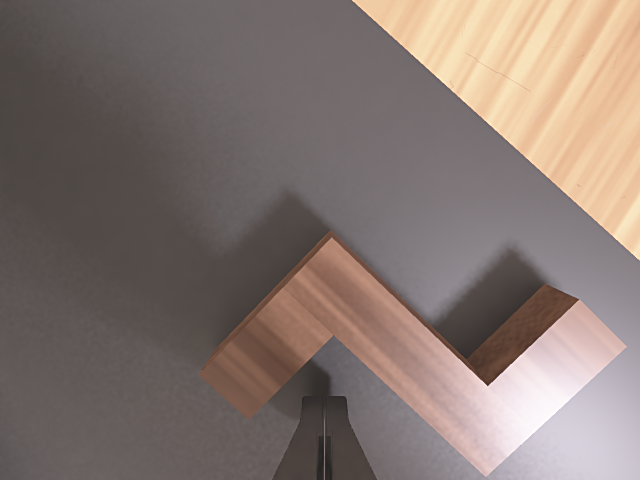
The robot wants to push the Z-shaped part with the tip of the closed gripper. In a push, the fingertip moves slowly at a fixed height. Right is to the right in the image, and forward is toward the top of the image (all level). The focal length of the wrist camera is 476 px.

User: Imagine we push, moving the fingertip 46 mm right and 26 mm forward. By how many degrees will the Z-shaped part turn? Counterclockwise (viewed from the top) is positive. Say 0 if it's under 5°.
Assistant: 19
